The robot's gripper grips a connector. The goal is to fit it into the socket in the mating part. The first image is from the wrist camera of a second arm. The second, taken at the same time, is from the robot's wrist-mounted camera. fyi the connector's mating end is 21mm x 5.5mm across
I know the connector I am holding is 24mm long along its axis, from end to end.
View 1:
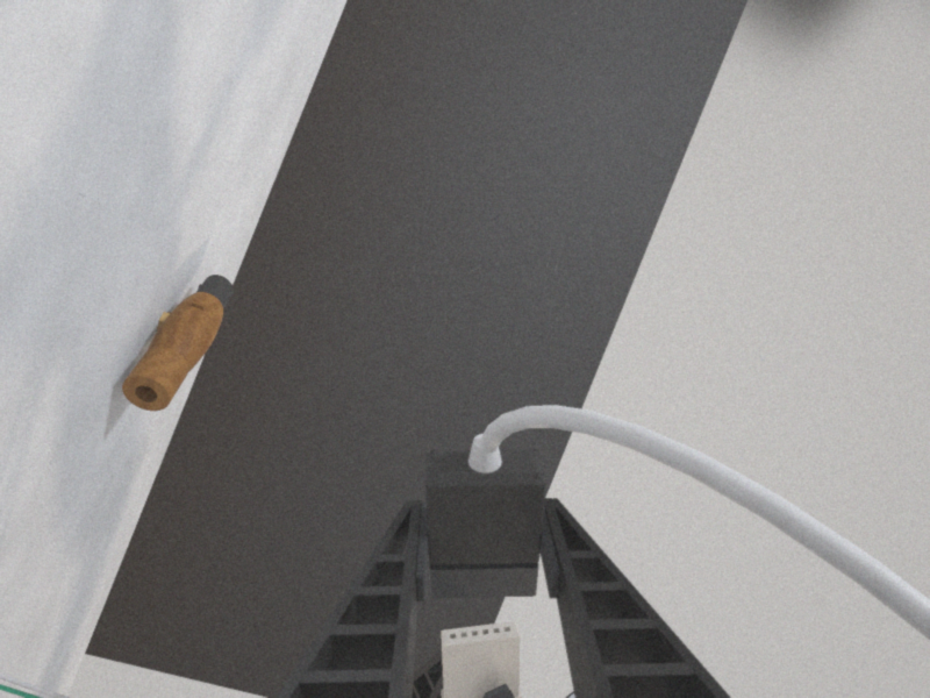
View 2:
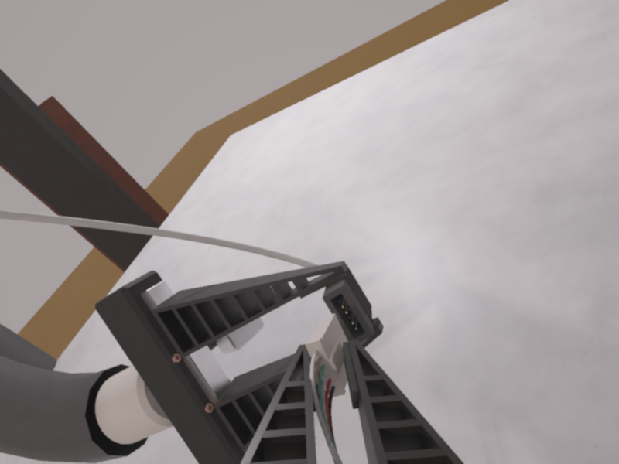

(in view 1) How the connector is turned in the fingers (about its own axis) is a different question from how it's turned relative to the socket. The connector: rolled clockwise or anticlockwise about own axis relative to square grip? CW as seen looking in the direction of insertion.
Anticlockwise

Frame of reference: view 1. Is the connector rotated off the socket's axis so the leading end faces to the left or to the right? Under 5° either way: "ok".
ok

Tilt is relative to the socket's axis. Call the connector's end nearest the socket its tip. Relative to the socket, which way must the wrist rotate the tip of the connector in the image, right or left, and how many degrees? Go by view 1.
Right, 1.5 degrees

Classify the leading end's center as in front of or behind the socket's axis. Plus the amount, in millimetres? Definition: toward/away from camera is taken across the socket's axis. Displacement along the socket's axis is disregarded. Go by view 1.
In front, 3.6 mm

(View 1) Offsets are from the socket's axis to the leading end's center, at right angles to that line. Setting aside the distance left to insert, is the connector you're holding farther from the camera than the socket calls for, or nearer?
Nearer

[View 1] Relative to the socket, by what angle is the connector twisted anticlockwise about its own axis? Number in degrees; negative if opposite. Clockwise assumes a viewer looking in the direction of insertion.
-6.9

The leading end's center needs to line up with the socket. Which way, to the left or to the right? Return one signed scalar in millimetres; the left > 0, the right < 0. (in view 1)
-0.4

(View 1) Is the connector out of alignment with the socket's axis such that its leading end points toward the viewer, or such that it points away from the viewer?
Away
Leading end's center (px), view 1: (480, 632)
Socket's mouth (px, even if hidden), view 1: (482, 578)
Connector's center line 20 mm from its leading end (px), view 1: (481, 686)
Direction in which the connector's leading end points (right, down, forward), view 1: [-0.02, -0.93, -0.36]
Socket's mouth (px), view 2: (347, 316)
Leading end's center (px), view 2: (339, 337)
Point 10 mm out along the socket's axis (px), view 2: (347, 324)
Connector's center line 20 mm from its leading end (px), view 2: (327, 363)
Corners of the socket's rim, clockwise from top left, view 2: (329, 299), (341, 293), (365, 333), (354, 339)
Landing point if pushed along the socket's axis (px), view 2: (341, 321)
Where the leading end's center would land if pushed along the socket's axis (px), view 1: (481, 589)

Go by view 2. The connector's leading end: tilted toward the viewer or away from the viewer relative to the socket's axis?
Toward

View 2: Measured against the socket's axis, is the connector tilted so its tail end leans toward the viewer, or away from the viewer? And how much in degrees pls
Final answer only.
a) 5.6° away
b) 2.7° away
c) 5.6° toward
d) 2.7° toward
a

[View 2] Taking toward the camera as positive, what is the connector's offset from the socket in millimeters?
-2.6 mm
